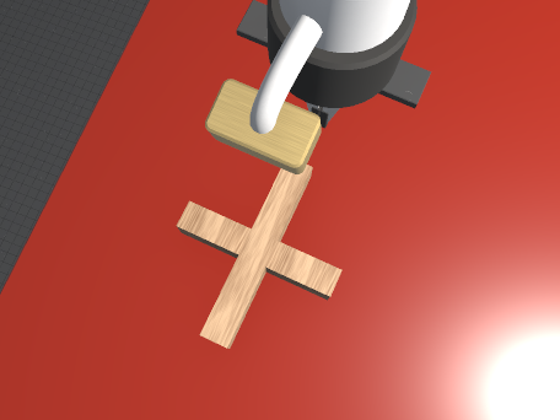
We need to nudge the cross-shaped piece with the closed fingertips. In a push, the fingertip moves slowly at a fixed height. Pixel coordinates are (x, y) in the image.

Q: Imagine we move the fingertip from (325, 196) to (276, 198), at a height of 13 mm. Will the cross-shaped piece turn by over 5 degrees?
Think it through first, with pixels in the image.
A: In the image, it goes mostly left.
The center of mass is at (258, 250).
The push's line passes above the center of mass.
Pushing left, above the center of mass, turns it counterclockwise.
Answer: Yes.
